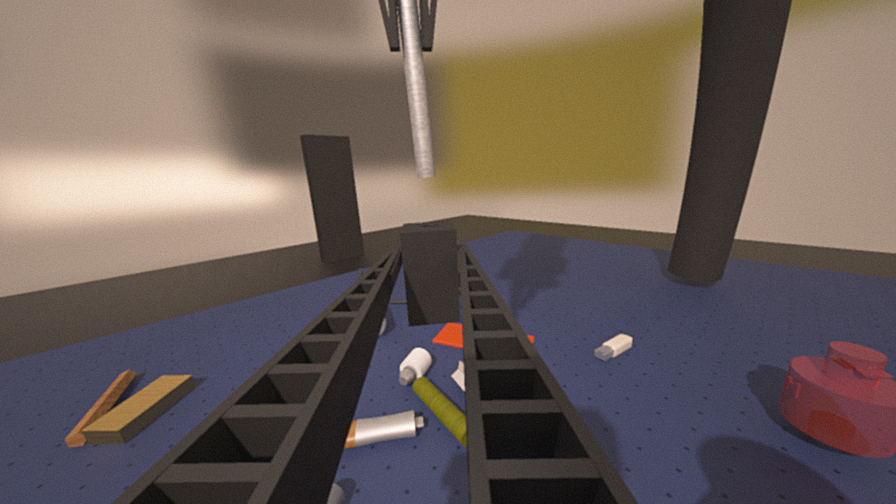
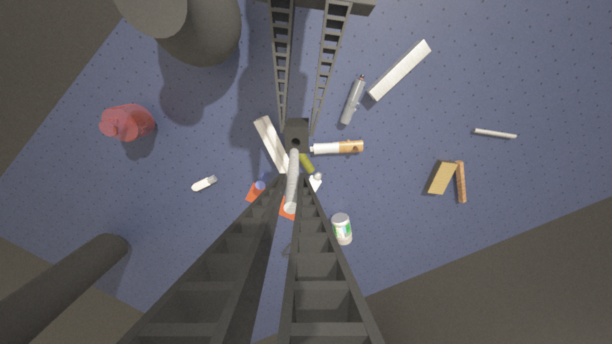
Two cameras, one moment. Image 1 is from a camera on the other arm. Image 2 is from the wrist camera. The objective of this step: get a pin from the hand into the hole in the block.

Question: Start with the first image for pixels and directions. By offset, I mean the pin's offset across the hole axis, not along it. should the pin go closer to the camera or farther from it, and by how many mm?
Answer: closer to the camera, 1.6 mm
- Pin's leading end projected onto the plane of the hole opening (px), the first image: x=430, y=224
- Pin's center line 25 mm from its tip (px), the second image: x=293, y=165
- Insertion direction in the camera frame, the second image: [0.01, -0.46, 0.89]
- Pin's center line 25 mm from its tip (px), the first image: x=419, y=110
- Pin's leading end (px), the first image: x=426, y=177
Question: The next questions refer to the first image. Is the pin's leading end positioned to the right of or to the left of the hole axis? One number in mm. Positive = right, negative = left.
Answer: 0.0
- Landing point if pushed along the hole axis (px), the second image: x=295, y=144
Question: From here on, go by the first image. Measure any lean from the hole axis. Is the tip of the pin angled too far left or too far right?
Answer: Too far right
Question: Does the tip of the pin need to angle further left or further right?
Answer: Further left
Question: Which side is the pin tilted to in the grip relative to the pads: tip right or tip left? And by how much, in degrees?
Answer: 2.7 degrees right
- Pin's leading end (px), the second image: x=294, y=152
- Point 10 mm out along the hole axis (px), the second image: x=294, y=146
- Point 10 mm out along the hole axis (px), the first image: x=428, y=201
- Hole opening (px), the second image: x=295, y=142
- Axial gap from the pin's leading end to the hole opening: 19.5 mm
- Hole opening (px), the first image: x=430, y=225
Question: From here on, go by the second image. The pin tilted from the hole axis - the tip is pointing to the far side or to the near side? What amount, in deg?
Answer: 0.6 degrees to the far side
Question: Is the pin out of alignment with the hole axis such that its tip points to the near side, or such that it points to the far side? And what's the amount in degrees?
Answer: 0.6 degrees to the far side
